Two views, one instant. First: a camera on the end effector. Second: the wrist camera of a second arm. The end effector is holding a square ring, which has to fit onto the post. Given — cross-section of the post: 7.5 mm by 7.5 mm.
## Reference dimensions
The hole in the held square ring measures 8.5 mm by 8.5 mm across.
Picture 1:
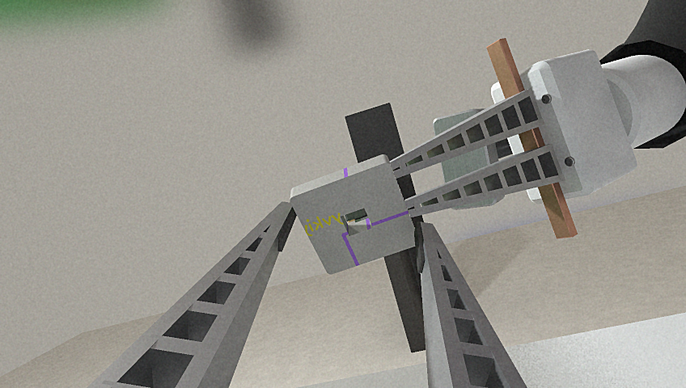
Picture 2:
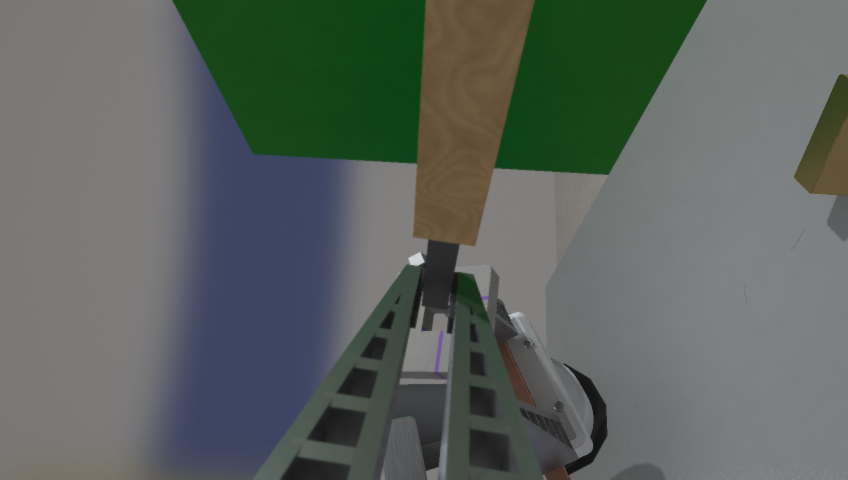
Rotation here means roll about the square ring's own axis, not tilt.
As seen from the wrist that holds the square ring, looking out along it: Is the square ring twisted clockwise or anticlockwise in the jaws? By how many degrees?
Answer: anticlockwise, 28°
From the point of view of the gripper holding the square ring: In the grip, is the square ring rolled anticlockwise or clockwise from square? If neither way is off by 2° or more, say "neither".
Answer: anticlockwise
